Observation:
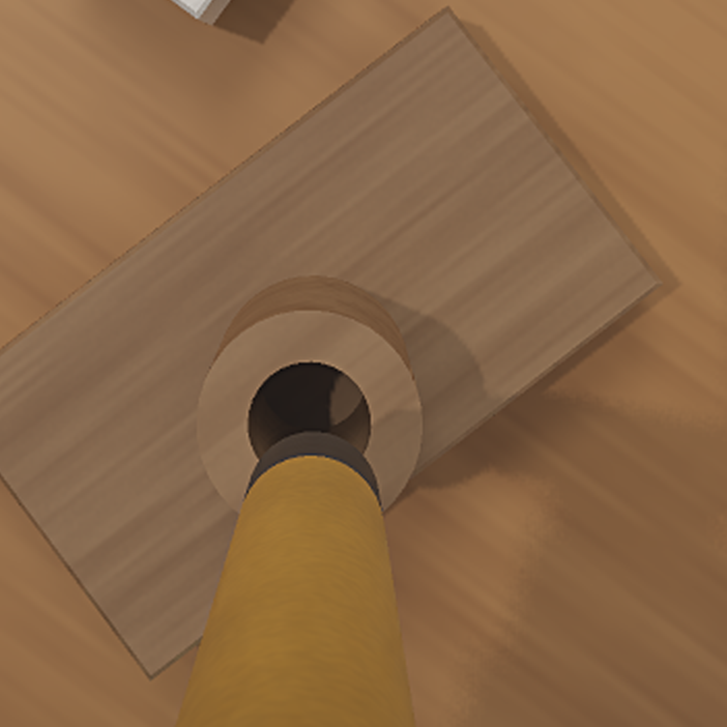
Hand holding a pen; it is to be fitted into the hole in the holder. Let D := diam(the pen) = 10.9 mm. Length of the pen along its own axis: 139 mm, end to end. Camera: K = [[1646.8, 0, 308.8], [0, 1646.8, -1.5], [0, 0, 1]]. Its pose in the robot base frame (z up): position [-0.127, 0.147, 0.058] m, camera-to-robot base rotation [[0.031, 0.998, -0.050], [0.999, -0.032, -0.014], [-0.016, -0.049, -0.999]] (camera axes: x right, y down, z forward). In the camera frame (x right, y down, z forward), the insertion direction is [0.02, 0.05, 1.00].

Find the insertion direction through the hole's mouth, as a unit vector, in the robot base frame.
[0.00, 0.00, -1.00]
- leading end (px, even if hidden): (313, 497)

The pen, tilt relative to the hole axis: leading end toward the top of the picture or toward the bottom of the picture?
down

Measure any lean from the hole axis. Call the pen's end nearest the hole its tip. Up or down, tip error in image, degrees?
Down 4°
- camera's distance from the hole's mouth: 17.0 cm

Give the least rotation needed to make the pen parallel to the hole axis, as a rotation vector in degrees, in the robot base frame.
[0, 4, 0]

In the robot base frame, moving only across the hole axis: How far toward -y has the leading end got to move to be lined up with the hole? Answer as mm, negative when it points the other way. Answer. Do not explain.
+1

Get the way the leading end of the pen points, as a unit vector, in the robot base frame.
[0.07, 0.00, -1.00]
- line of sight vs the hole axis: 12°
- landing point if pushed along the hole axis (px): (317, 423)
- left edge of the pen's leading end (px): (259, 497)
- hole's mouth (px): (309, 424)
